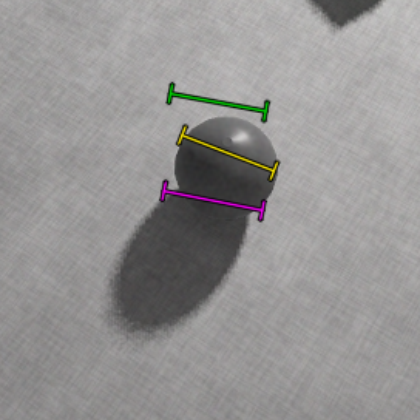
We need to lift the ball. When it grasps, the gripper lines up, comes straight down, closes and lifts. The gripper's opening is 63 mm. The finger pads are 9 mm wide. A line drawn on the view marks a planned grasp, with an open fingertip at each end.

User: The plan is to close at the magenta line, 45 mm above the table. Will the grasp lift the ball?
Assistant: No
